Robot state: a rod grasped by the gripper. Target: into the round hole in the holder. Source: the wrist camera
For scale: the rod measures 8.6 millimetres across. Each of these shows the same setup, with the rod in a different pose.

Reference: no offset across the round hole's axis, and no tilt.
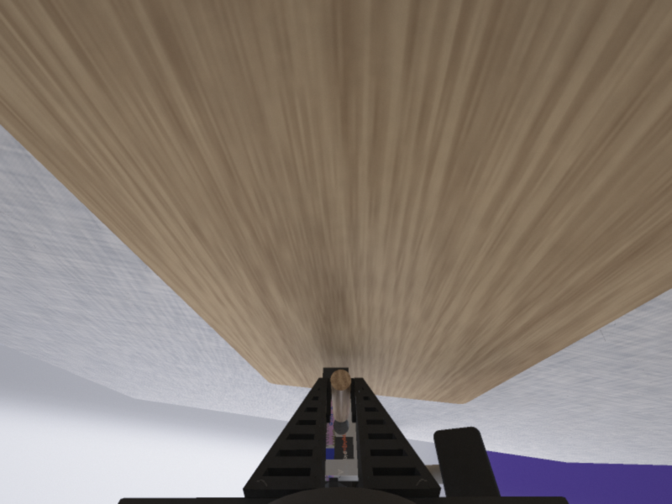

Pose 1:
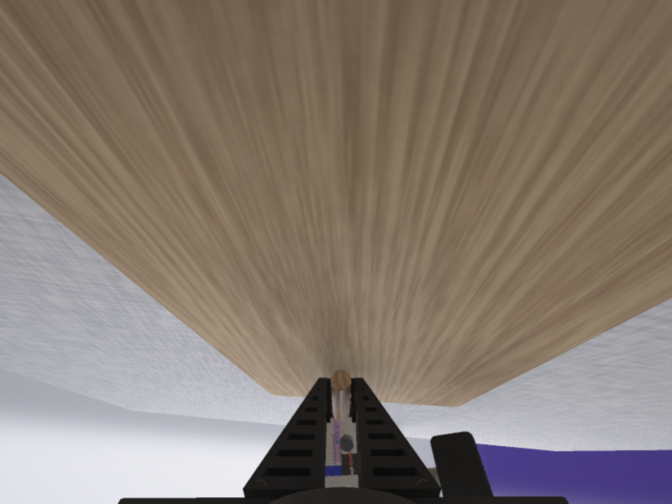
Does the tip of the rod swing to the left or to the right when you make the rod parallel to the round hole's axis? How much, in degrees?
0 deg

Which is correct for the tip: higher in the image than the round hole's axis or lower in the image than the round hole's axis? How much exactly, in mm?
Higher, 4.3 mm
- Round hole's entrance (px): (346, 443)

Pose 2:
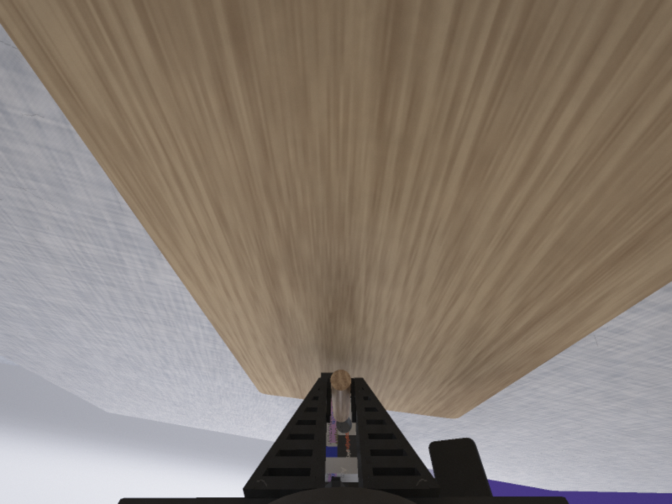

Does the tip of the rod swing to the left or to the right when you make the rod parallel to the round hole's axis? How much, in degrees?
Left, 3 deg

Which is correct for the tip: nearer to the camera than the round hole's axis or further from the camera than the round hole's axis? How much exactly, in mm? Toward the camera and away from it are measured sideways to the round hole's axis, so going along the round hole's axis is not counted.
Nearer, 2.2 mm
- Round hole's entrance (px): (344, 424)
